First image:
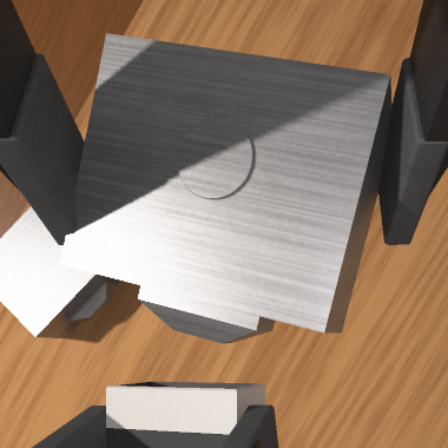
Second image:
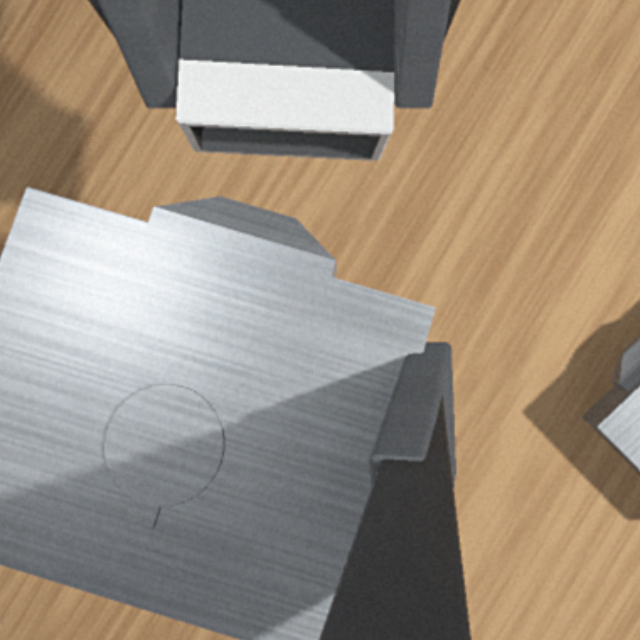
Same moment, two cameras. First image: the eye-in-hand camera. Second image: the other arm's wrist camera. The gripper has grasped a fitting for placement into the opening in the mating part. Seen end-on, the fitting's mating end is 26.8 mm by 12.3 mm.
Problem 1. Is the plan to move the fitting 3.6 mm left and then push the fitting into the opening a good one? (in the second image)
Not yet. That move goes the wrong way. Swing the fitting's rear end 15° right, pivoting on its tip. Turn it 5° clockwise, as seen from its rear end. Shift the fitting 3.6 mm right. Then guide it straight in.
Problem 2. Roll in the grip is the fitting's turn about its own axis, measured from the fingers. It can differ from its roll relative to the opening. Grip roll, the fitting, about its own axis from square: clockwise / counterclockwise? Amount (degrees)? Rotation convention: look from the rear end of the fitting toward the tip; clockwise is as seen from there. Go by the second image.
Clockwise, 15°
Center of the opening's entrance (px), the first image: (188, 384)
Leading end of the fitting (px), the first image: (202, 336)
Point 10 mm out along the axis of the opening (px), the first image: (188, 339)
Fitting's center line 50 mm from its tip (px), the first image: (256, 104)
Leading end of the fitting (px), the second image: (260, 211)
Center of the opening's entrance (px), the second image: (286, 143)
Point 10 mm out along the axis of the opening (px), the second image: (284, 208)
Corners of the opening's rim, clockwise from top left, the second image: (188, 125), (381, 135), (371, 159), (201, 150)
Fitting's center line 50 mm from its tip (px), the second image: (153, 544)
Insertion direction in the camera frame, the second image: [0.03, -0.99, 0.10]
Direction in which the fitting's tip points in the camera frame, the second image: [0.28, -0.95, 0.13]
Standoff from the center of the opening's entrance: 10.6 mm
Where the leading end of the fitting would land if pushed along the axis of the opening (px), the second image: (263, 142)
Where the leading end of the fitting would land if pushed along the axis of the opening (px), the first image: (202, 385)
